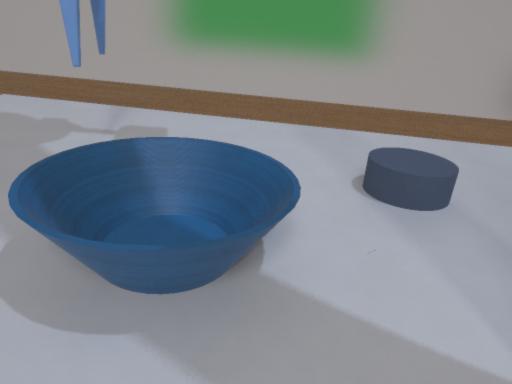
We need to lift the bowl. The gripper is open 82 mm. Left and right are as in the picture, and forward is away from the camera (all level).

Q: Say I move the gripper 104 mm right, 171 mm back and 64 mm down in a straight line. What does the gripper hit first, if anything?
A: The bowl
